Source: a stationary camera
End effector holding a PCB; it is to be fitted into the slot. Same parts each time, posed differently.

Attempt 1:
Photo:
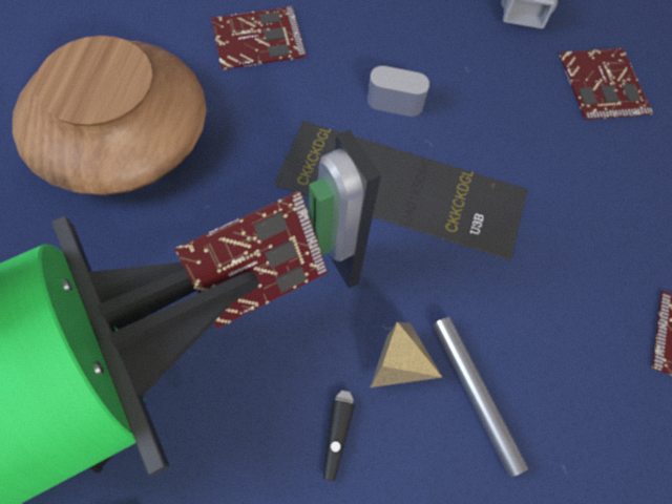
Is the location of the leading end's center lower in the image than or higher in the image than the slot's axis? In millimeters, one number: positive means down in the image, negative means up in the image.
3.8

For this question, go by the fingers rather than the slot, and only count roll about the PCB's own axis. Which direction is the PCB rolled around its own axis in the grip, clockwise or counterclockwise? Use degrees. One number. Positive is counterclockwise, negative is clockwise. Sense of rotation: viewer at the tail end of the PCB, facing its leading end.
30

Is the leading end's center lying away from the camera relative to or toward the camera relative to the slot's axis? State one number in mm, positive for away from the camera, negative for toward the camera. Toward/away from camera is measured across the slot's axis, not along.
2.8

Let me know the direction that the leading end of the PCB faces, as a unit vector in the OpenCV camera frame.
[0.88, -0.43, 0.20]

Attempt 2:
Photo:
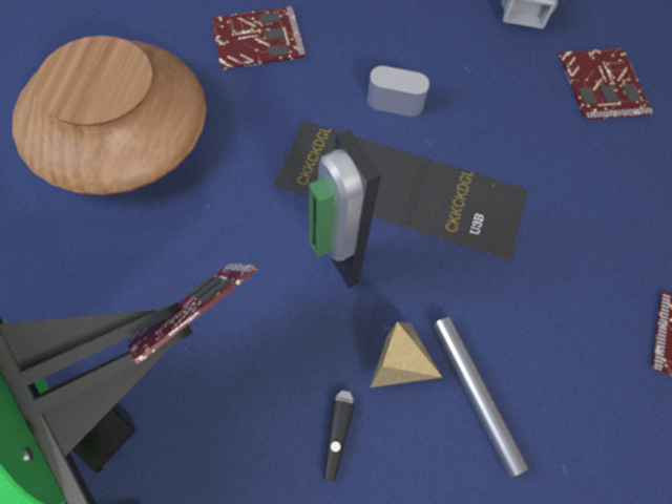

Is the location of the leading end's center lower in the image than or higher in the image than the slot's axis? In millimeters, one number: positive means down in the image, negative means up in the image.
3.1

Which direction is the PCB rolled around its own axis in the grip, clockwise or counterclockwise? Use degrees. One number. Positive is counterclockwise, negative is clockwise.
-6

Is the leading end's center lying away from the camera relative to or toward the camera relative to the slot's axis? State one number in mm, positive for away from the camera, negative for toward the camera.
1.9

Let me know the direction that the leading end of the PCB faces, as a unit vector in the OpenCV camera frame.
[0.74, -0.60, 0.31]

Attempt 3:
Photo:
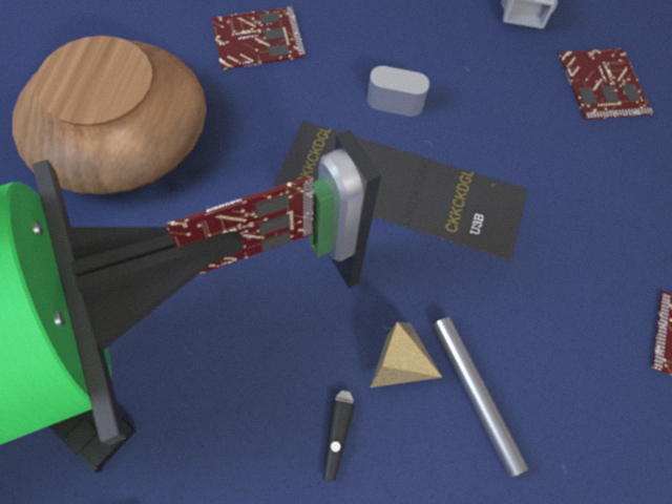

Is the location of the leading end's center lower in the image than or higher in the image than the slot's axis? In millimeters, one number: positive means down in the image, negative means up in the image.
-6.2

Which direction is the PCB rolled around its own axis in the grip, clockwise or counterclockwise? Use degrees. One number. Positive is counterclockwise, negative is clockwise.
0

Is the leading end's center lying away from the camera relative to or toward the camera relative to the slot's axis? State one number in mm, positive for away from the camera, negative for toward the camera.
-13.6

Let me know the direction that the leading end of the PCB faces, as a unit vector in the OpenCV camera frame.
[0.92, -0.34, 0.21]

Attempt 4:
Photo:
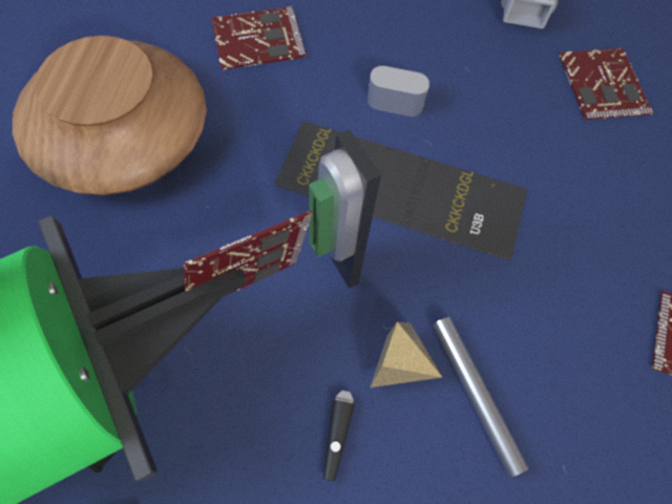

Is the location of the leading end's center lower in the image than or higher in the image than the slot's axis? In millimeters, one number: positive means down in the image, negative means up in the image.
3.6

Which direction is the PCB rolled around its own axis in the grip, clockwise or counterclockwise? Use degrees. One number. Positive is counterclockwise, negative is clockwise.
0

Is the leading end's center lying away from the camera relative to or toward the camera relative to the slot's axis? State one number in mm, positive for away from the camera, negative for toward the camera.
6.7

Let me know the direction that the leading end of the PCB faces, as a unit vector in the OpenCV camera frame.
[0.83, -0.38, 0.41]

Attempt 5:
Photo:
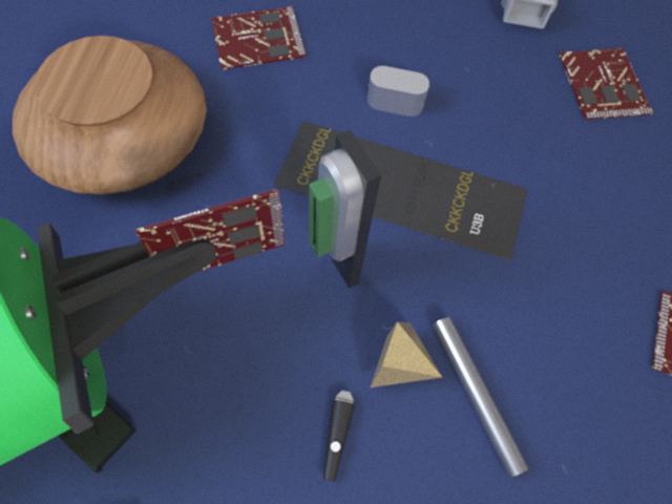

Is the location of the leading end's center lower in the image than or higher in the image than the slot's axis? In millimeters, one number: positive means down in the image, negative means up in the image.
-7.2

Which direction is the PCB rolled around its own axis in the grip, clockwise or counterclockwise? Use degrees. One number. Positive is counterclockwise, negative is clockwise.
-23

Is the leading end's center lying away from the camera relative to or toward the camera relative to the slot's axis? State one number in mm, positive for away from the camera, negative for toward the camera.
-1.0

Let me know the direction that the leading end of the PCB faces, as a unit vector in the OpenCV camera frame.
[0.94, -0.30, 0.18]

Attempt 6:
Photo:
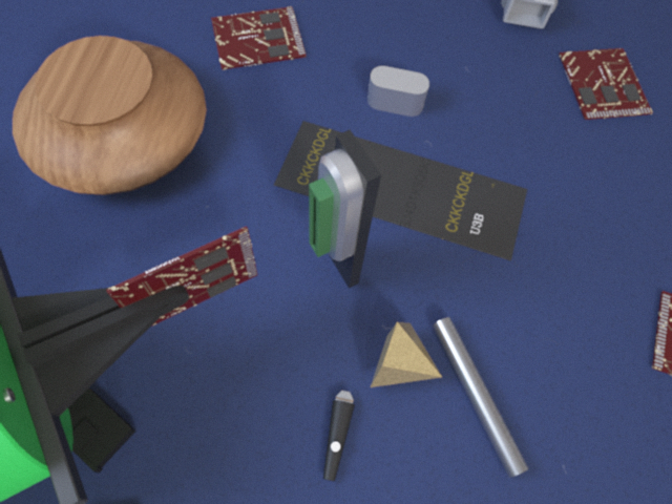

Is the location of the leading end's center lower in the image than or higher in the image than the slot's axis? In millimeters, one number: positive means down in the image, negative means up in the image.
0.0

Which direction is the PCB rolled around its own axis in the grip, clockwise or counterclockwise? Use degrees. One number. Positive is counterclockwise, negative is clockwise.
0

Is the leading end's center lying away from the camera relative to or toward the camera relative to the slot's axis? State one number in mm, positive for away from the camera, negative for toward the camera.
0.0

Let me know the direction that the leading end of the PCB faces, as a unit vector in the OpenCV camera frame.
[0.87, -0.42, 0.24]

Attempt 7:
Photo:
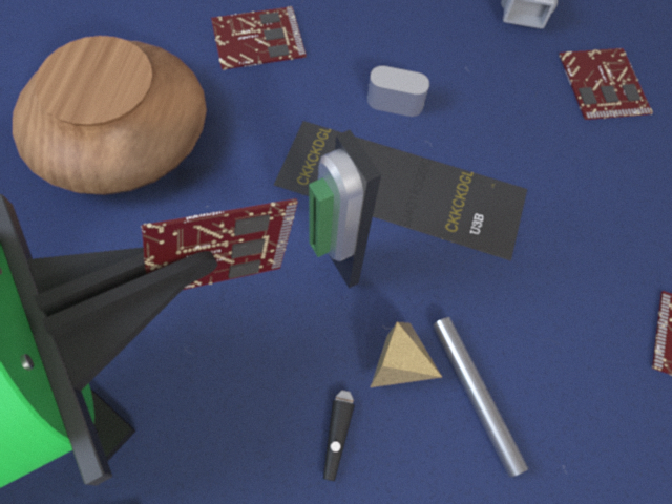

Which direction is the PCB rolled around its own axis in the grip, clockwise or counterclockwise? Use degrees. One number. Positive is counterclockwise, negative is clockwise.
4

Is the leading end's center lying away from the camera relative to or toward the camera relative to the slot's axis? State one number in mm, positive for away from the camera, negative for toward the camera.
-13.8

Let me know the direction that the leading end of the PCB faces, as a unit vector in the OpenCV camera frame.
[0.90, -0.19, 0.39]

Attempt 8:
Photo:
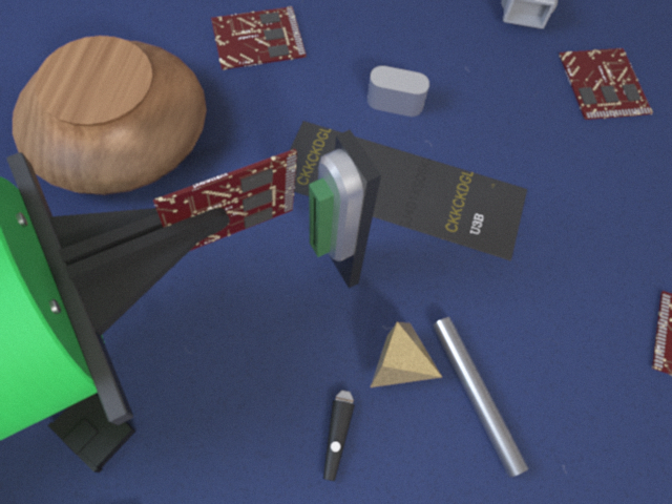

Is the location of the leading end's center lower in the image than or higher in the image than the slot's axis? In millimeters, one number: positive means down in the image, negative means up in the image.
-18.3

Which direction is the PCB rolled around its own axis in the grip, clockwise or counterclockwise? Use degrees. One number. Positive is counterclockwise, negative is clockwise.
0

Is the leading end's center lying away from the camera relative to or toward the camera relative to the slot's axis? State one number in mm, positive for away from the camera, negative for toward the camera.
-7.1

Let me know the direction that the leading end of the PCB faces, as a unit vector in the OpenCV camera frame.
[0.88, -0.38, 0.28]
